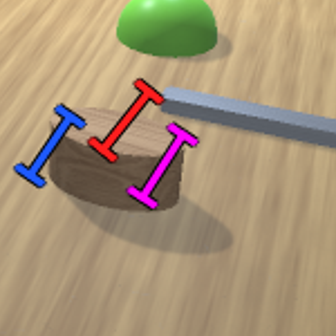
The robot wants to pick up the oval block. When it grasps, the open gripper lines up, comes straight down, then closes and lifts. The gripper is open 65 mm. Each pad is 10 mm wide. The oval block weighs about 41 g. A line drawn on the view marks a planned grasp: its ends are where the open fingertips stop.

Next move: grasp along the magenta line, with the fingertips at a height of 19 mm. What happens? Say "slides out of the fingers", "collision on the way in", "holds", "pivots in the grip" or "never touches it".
holds
